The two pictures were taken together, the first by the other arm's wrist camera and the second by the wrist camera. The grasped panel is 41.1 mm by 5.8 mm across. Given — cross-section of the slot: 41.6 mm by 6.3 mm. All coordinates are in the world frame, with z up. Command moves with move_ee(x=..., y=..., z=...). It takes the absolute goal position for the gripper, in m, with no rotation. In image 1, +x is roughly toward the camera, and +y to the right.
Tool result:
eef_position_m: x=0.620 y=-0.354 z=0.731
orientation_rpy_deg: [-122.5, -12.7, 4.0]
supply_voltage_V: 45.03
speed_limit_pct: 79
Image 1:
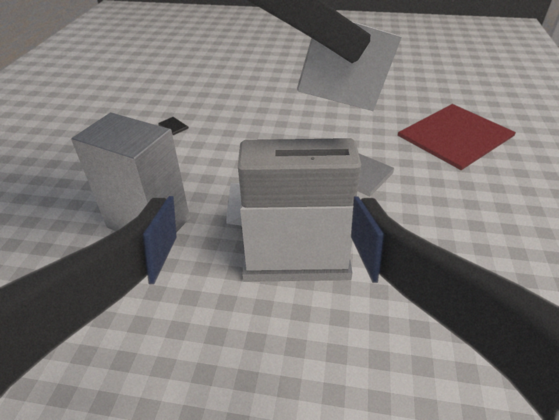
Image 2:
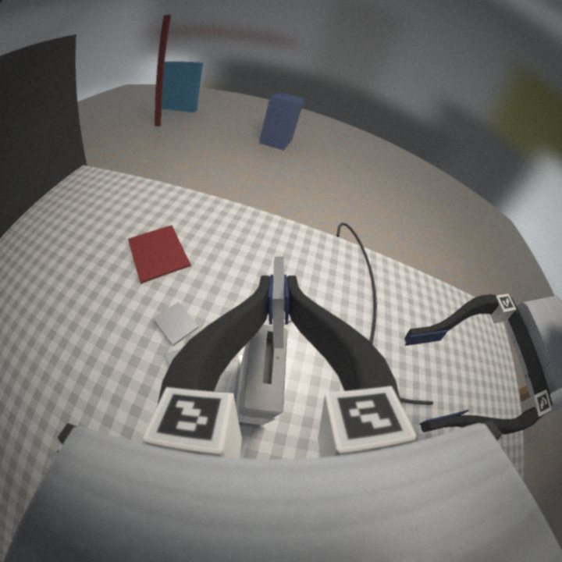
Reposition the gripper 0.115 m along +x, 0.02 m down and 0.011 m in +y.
move_ee(x=0.735, y=-0.343, z=0.711)
